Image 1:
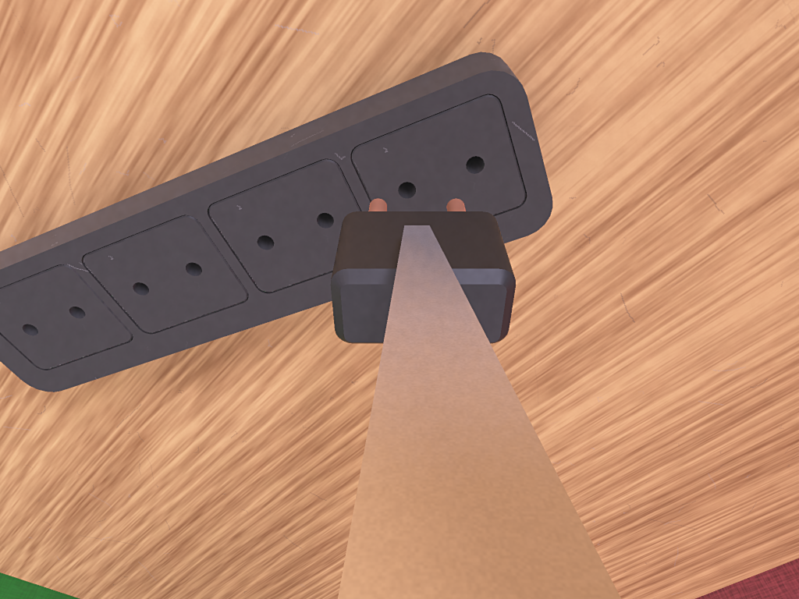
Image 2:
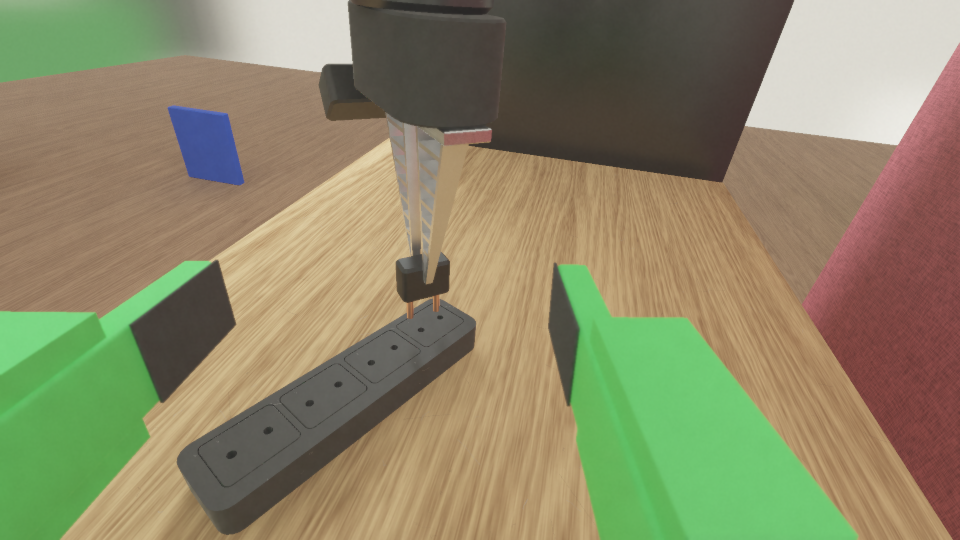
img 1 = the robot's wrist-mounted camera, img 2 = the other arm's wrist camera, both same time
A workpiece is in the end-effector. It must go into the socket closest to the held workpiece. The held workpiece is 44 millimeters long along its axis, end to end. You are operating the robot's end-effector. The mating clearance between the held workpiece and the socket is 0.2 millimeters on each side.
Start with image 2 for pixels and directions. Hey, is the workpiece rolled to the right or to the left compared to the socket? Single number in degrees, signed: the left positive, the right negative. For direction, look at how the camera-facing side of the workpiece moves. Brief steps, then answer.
Across its tip, its midline runs from (407, 318) to (438, 309)
Matched to the socket, that would run from (410, 321) to (435, 306)
So it's rolled about 22° to the left
Answer: 22
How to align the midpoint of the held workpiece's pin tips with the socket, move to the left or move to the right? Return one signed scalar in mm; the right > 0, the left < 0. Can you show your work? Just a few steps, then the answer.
Tip at (423, 314), socket at (430, 323)
Gap along the axis ≈ 12.5 mm
Pushed straight in, it lands at (423, 327)
Its miss has a component of 7.4 px to the left
Scale that way ≈ 1.42 px/mm
Offset = 7.4 / 1.42 = 5.2 mm
Answer: 5.2
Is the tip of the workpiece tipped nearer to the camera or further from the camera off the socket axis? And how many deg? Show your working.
Tip at (423, 314)
20 mm back along its center line: (423, 290)
If it were straight, that would be at (423, 290)
The difference has a component of 0.0 px nearer to the camera
At about 0.89 px/mm, that's 0.0 / 0.89 = 0.0 mm
Its tail end leans asin(0.0 / 20) = 0° that way
Answer: 0°
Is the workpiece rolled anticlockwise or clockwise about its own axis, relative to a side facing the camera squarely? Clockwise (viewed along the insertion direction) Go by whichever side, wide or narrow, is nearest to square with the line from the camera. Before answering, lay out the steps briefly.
Across its tip, its midline runs from (407, 318) to (438, 309)
Square to the camera, that would run from (406, 314) to (440, 313)
So it's rolled about 22° anticlockwise
Answer: Anticlockwise
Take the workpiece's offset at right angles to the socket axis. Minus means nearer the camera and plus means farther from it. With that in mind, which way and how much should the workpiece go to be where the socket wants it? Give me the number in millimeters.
+4.4 mm
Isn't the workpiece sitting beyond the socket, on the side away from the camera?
No
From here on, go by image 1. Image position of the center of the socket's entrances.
(440, 177)
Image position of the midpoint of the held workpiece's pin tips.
(416, 205)
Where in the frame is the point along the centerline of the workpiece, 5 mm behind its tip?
(417, 214)
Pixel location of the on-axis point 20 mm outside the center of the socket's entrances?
(445, 211)
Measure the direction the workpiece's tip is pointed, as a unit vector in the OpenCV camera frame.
[0.00, -0.58, 0.81]
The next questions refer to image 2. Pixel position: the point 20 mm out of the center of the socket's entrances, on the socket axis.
(430, 301)
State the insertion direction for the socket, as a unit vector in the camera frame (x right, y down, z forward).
[-0.07, 0.83, 0.55]
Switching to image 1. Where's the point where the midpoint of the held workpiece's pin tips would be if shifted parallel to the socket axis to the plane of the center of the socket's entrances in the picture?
(415, 185)
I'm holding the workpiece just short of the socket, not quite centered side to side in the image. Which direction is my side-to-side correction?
Rightward.
